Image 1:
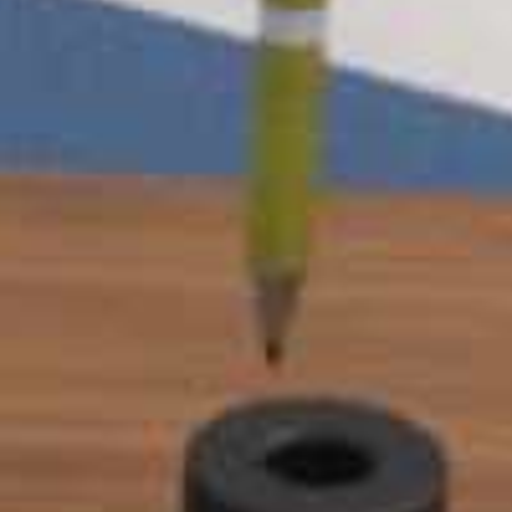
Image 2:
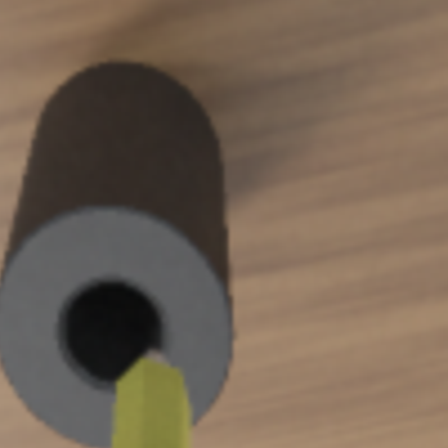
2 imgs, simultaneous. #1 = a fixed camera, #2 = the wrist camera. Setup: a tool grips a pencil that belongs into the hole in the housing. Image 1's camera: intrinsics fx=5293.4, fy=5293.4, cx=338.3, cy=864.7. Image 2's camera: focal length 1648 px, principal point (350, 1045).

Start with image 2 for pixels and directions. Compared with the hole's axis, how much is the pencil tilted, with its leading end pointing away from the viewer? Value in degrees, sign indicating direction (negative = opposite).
0
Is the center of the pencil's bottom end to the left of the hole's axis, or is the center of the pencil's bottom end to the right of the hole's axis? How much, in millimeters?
Right, 4.3 mm
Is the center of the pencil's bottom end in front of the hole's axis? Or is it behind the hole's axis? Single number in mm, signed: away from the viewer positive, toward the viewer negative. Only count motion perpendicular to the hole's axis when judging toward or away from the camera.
-2.6
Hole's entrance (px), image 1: (317, 457)
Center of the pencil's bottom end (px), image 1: (272, 366)
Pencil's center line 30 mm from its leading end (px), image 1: (289, 82)
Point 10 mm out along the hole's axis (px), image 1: (323, 366)
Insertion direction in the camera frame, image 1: [-0.06, 0.84, 0.54]
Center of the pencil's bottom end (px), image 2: (154, 351)
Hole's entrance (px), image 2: (114, 336)
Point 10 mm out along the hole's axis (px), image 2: (111, 370)
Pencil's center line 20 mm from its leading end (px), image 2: (152, 429)
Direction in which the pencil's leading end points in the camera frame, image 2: [-0.08, -0.68, 0.73]
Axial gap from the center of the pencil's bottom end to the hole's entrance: 10.2 mm
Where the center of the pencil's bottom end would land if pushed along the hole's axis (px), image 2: (155, 316)
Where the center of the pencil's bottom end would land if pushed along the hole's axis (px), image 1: (267, 459)
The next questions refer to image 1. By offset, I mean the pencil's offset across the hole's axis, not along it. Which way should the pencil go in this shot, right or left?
It should go right.
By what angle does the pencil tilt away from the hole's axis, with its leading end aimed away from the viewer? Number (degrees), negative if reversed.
0
